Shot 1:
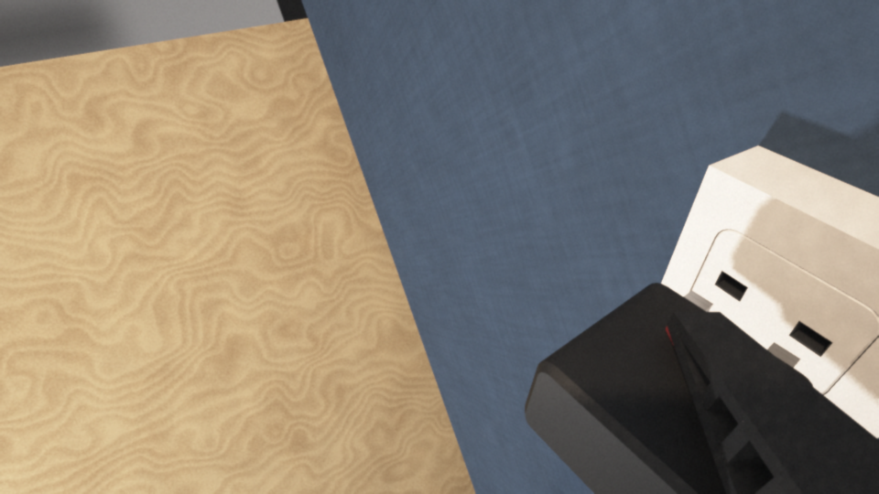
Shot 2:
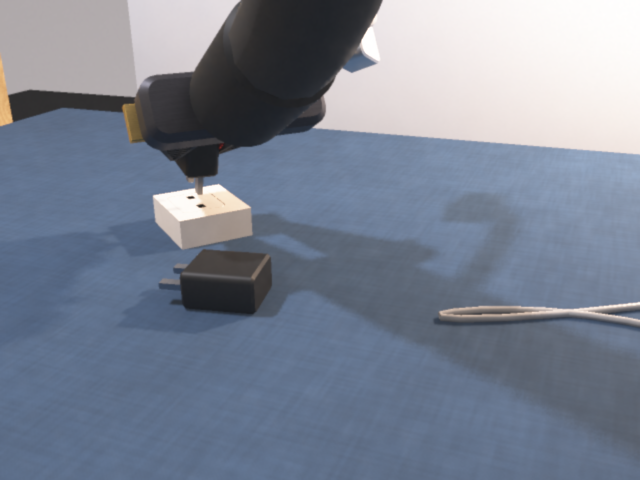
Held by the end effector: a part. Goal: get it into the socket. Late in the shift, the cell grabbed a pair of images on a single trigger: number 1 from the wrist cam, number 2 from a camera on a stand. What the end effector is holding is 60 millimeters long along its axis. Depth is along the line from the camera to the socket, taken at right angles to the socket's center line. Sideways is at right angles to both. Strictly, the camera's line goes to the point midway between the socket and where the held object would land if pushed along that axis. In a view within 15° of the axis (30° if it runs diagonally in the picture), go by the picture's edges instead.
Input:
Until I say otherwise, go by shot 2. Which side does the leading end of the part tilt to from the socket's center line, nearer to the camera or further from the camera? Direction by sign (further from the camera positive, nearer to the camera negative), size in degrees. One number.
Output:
7.2
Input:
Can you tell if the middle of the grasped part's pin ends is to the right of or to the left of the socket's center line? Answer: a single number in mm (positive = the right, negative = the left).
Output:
-0.3
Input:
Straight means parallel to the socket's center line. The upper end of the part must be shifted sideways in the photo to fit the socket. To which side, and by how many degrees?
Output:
Left, 5.7°
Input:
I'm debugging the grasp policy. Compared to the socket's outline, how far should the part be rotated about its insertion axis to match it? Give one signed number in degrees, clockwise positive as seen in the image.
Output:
-2.4°
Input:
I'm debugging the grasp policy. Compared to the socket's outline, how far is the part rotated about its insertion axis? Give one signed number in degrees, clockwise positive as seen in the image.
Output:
2.4°
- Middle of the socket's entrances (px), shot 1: (768, 310)
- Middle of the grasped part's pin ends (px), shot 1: (739, 326)
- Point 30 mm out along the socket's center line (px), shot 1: (692, 356)
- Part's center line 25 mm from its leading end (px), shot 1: (689, 373)
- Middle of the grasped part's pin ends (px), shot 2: (194, 187)
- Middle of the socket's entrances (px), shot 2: (195, 201)
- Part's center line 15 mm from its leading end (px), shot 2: (194, 168)
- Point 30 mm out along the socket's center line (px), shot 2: (192, 162)
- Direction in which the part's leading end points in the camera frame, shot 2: [-0.11, 0.88, 0.47]
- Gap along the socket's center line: 11.2 mm
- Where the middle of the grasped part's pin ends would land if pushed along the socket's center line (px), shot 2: (195, 201)
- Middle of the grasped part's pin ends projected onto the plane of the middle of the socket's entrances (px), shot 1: (766, 310)
